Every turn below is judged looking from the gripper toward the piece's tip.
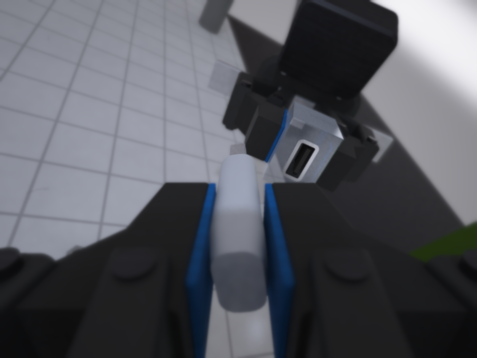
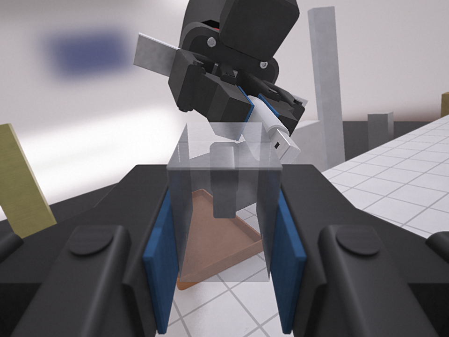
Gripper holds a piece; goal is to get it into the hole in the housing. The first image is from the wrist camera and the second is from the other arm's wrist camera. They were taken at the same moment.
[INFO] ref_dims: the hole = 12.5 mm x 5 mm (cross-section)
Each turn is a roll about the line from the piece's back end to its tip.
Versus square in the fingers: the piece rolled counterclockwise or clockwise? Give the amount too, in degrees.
counterclockwise, 8°
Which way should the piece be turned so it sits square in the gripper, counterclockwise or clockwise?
clockwise
